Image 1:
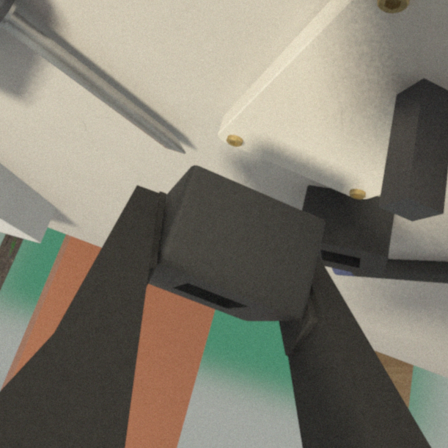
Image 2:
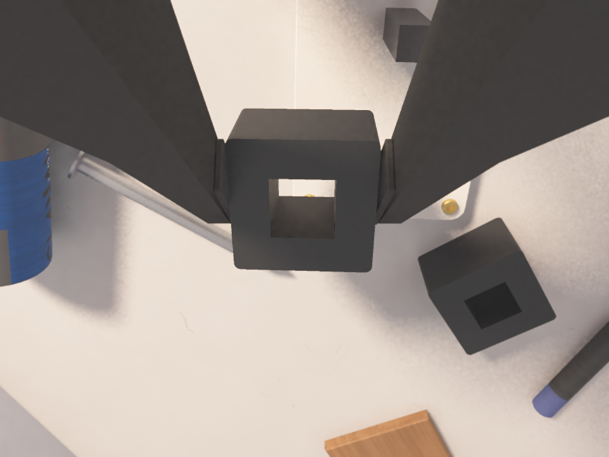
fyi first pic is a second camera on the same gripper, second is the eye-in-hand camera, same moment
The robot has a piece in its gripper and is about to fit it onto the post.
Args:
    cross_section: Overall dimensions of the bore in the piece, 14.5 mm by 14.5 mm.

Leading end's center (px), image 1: x=235, y=209
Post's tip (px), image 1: x=409, y=210
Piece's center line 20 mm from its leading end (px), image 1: x=211, y=288
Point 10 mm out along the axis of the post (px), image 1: x=403, y=259
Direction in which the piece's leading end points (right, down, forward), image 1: [0.31, -0.87, 0.39]
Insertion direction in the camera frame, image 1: [0.29, -0.88, 0.37]
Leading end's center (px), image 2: x=306, y=170
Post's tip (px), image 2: x=415, y=44
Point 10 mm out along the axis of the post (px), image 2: x=423, y=53
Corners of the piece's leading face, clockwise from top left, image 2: x=240, y=107, x=374, y=109, x=366, y=227, x=247, y=224
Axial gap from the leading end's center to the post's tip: 2.5 mm
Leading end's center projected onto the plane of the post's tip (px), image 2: x=306, y=166
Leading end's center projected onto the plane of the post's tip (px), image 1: x=238, y=200
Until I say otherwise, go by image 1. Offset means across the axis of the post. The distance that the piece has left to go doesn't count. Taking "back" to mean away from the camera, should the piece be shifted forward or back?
forward
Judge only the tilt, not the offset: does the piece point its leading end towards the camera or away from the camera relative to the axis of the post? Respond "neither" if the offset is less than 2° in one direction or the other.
neither
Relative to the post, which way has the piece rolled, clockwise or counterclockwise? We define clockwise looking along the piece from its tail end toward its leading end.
Counterclockwise
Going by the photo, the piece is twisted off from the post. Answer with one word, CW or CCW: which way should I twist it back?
CW
